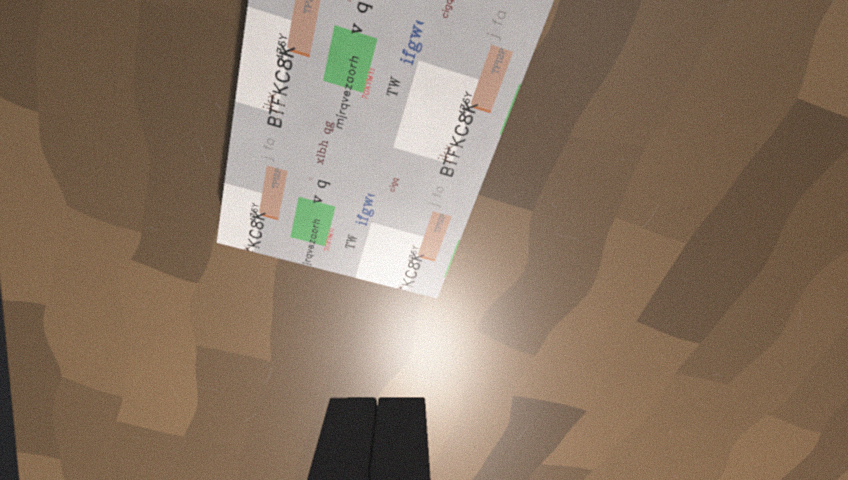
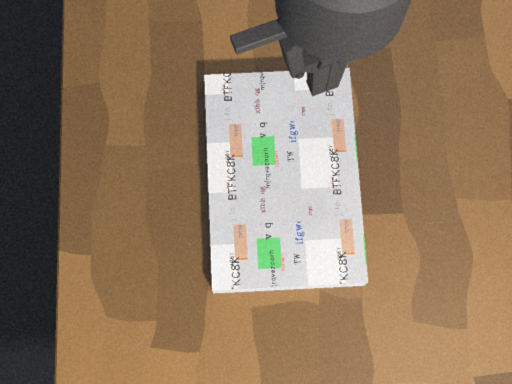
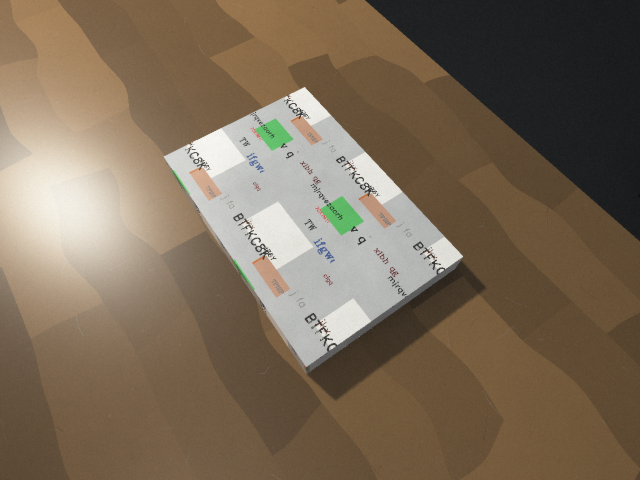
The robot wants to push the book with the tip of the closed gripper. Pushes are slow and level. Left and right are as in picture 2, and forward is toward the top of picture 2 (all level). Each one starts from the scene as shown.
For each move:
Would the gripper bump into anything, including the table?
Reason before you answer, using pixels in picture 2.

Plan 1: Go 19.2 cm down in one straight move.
Path of the gripper's tip: (322, 84) to (303, 172)
Height above the table: 20.0 cm to 0.9 cm
After 18.1 cm, a finger hits the book at (302, 162).
Answer: Yes

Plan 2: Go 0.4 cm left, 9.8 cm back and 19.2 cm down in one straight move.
Path of the gripper's tip: (322, 84) to (300, 289)
Height above the table: 20.0 cm to 0.9 cm
After 20.3 cm, a finger hits the book at (299, 274).
Answer: Yes
